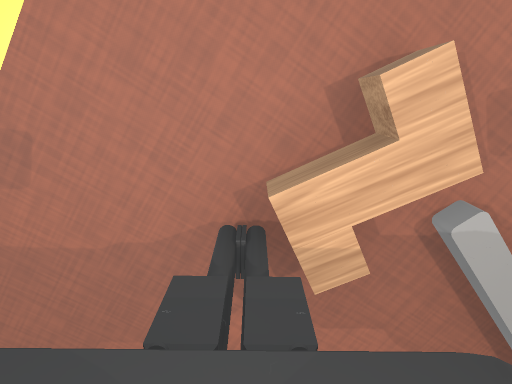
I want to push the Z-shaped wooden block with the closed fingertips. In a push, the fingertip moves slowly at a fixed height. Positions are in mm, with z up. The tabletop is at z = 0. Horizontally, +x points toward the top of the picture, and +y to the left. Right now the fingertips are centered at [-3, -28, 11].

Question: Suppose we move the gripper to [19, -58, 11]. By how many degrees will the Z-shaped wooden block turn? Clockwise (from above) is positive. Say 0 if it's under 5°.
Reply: 0

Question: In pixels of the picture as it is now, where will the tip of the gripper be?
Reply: [300, 202]

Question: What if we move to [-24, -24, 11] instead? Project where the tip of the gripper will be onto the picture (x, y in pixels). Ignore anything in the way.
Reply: [235, 275]

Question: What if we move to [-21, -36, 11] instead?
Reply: [256, 271]

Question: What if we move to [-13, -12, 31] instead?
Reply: [206, 281]

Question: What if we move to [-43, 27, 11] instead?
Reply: [147, 304]
